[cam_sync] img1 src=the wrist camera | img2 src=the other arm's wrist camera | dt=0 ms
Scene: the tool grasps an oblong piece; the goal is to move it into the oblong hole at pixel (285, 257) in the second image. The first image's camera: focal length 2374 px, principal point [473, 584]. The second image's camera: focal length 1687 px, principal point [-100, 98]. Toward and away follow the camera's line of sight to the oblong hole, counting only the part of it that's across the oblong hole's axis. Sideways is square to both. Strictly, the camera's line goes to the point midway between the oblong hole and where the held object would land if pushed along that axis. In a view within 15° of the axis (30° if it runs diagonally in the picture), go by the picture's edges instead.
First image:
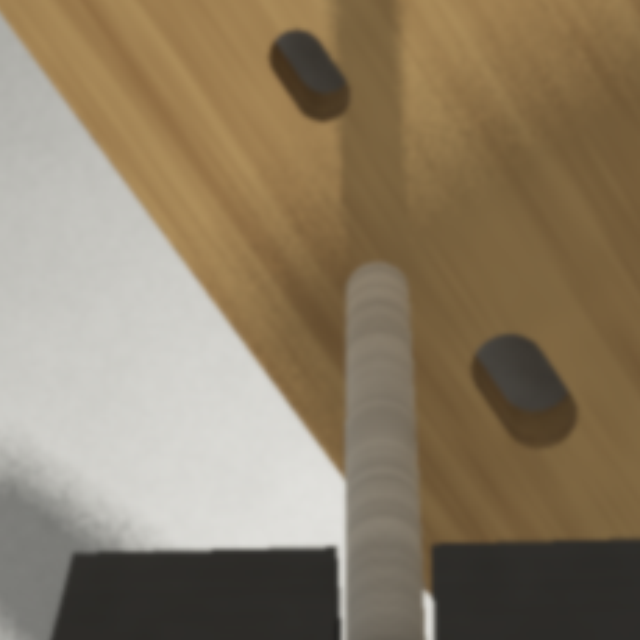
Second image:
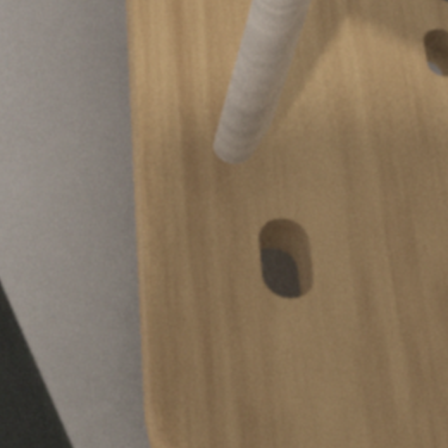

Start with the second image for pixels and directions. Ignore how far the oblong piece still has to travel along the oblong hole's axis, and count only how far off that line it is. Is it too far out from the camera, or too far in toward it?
Too far out from the camera, 10.3 mm.

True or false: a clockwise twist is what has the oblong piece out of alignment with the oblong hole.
True

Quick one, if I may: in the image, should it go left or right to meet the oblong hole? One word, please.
right

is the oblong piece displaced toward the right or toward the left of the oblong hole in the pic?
toward the left

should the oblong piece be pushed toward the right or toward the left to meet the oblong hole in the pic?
toward the right

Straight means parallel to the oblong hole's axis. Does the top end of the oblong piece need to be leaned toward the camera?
No

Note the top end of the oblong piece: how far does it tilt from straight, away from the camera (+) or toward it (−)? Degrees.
-3°

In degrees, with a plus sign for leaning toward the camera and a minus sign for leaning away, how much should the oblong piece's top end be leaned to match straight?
-3°
